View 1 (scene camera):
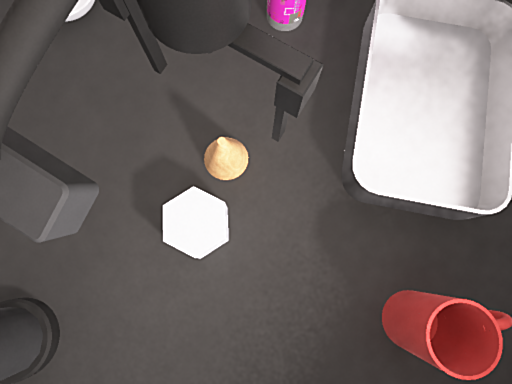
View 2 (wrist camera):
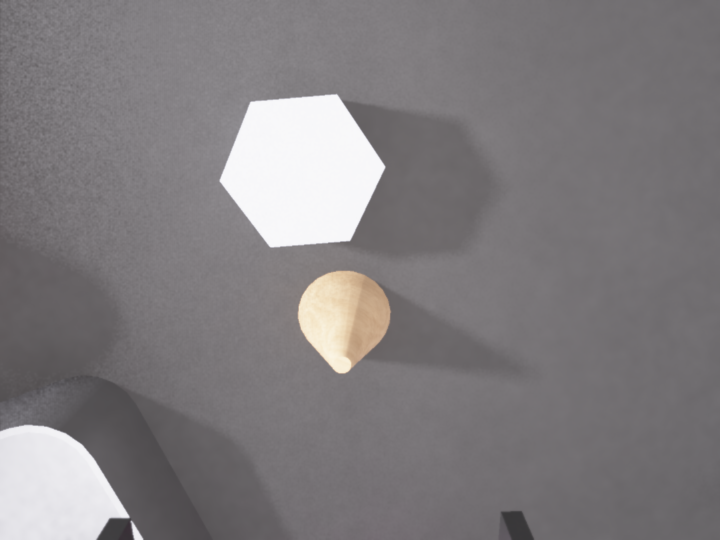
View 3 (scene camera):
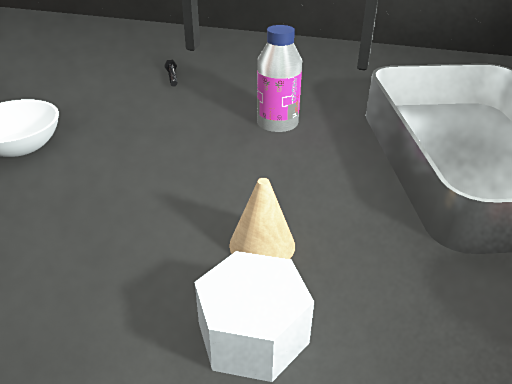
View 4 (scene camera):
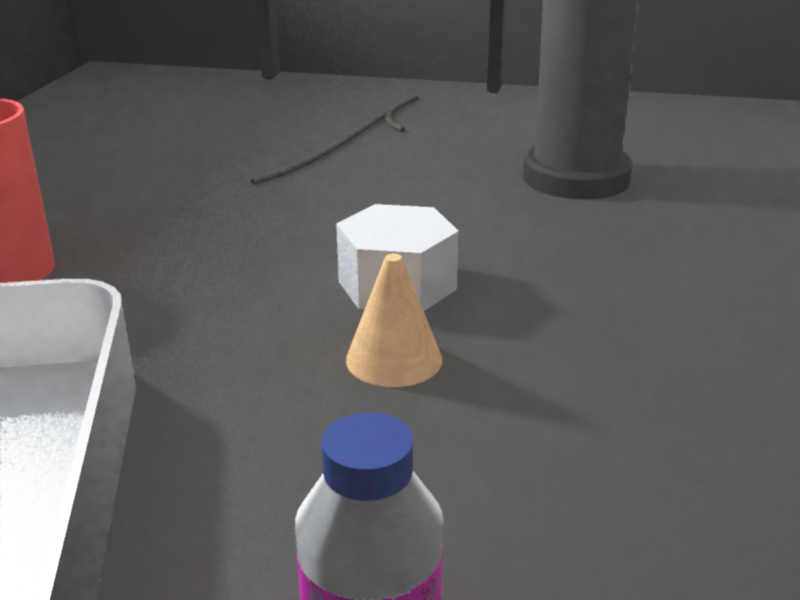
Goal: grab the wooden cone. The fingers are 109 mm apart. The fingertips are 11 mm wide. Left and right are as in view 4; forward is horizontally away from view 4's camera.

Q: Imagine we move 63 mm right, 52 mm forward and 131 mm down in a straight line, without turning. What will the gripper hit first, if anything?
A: The hexagonal block
